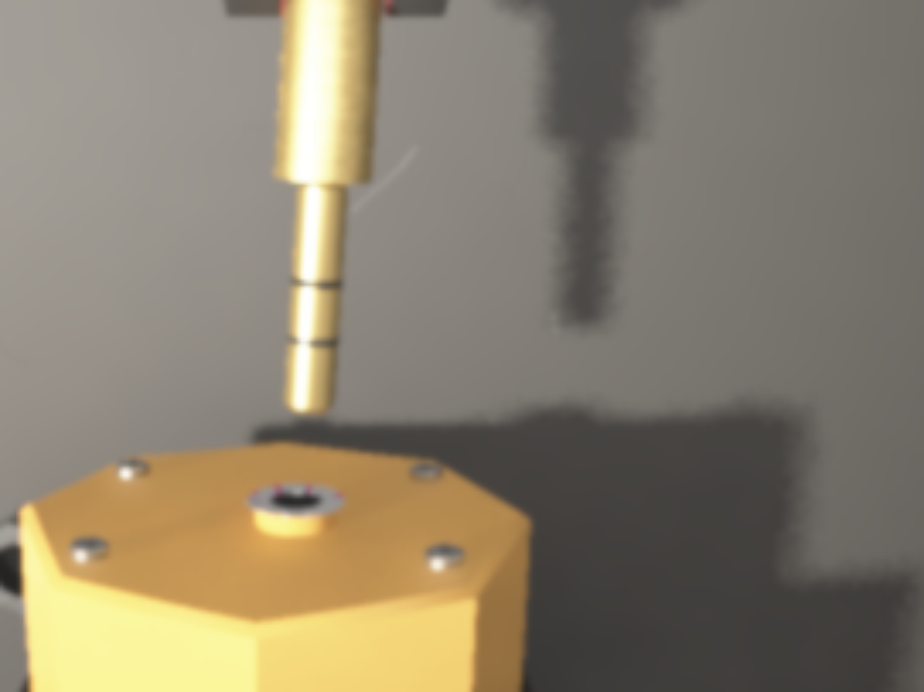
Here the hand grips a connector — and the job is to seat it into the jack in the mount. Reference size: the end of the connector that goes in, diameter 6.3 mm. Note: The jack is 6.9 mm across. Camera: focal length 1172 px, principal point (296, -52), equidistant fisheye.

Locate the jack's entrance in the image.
(296, 500)
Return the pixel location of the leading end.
(309, 409)
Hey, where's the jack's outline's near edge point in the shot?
(295, 509)
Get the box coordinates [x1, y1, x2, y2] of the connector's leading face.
[291, 405, 326, 414]
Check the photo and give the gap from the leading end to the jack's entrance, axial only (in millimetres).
13.3
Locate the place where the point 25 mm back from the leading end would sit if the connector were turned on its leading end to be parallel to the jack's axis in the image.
(309, 219)
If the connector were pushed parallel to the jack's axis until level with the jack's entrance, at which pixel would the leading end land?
(308, 505)
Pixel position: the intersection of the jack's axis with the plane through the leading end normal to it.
(296, 406)
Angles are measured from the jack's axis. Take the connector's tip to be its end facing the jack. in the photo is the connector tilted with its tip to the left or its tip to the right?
left
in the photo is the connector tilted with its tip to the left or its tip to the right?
left
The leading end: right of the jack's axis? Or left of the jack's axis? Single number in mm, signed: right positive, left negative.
+1.7
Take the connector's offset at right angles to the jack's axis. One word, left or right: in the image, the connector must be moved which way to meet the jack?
left
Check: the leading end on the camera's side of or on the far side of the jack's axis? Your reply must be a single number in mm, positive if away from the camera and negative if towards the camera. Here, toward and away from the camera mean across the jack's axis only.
-1.7
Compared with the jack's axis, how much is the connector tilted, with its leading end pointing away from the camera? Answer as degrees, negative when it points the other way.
-2
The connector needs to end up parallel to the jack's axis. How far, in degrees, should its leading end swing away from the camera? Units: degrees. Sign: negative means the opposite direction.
+2
